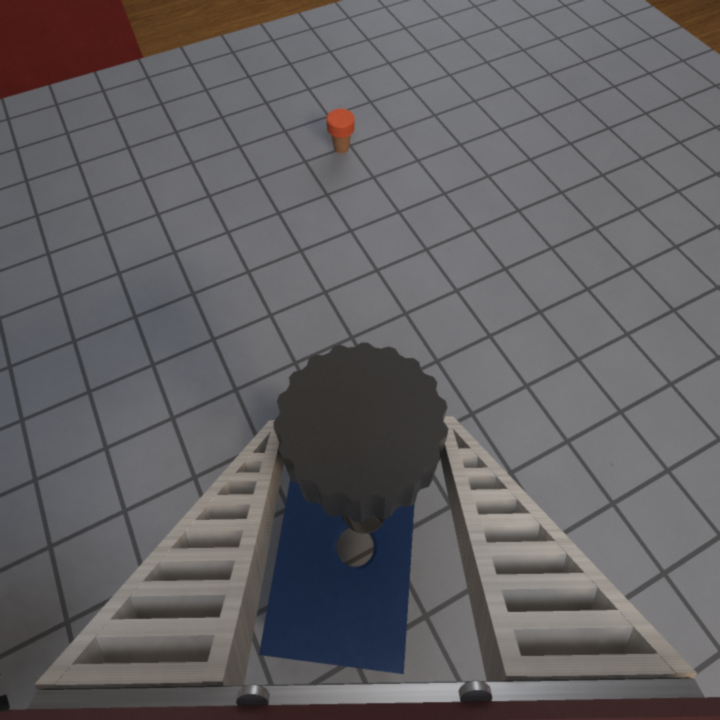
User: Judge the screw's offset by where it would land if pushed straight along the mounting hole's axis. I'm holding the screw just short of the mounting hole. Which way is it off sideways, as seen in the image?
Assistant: Right.
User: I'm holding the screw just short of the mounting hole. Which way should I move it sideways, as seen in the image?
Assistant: Left.
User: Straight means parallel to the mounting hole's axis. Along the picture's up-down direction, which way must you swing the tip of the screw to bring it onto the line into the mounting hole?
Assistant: Upward
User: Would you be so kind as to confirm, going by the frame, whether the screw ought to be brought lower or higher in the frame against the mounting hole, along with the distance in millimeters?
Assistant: Lower, 6.0 mm
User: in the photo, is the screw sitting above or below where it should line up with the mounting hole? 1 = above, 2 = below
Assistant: 1
